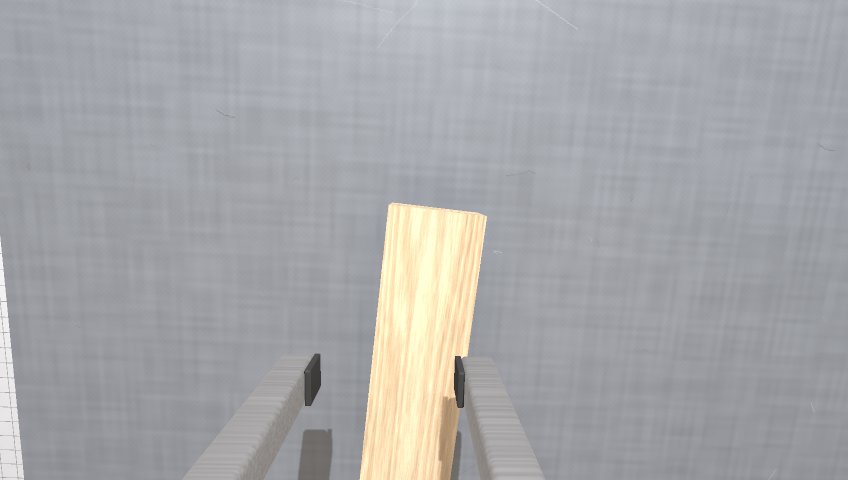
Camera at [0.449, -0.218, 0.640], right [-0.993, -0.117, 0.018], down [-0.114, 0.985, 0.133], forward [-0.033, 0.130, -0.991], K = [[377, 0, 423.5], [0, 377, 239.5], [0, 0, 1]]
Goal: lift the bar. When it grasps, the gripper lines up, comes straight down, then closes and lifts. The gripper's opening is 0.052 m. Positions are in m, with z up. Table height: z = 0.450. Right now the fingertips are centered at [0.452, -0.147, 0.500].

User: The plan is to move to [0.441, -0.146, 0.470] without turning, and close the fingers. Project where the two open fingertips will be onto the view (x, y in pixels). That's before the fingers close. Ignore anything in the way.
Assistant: [362, 343] and [472, 345]

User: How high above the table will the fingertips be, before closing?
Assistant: 0.020 m

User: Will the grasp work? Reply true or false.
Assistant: true
